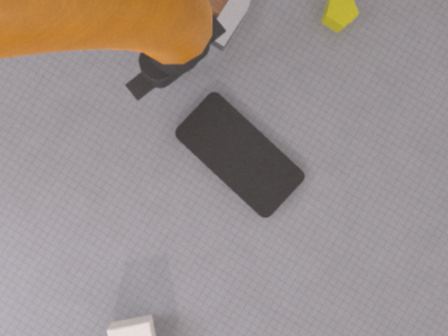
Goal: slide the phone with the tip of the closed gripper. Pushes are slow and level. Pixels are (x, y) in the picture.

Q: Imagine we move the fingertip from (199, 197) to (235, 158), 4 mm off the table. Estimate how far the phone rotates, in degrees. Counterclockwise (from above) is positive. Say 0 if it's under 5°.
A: 0
